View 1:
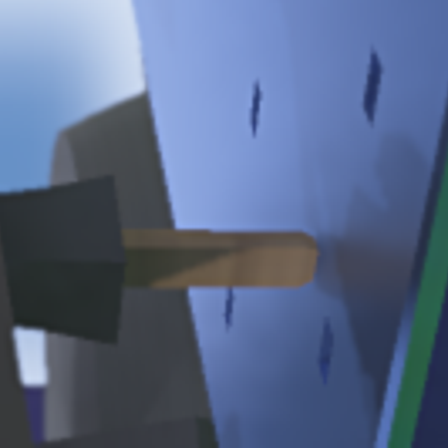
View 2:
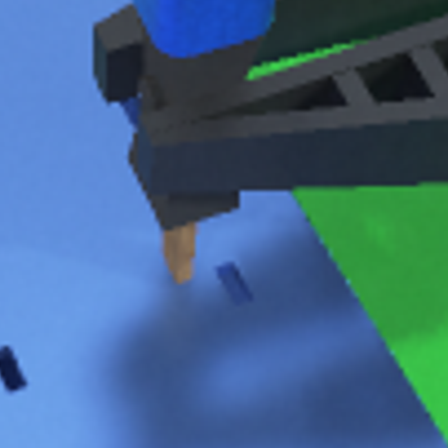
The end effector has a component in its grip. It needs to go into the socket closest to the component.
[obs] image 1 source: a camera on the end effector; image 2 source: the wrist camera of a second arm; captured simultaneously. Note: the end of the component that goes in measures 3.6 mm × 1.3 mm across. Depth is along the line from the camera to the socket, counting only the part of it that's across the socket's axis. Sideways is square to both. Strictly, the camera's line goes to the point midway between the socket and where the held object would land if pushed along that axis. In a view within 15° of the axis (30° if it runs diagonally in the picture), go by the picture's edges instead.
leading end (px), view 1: (313, 259)
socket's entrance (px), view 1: (325, 350)
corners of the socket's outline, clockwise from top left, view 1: (326, 313), (334, 339), (325, 387), (317, 361)
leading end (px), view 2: (175, 269)
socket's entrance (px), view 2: (234, 283)
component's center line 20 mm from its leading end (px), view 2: (188, 116)
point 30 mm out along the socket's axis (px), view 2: (270, 37)
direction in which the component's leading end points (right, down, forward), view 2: [-0.04, 0.50, 0.86]
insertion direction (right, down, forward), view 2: [-0.04, 0.50, 0.86]
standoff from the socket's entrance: 0.2 mm
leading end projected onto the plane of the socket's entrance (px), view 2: (175, 270)
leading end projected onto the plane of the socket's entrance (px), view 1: (315, 259)
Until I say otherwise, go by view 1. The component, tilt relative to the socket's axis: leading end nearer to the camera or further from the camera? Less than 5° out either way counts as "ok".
ok
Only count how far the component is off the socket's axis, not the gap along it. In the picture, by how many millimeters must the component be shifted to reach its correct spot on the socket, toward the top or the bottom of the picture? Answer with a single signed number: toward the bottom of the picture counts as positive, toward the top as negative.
+5.0 mm
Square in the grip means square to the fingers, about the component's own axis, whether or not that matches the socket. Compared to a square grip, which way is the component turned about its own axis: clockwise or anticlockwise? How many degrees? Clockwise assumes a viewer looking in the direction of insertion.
0°
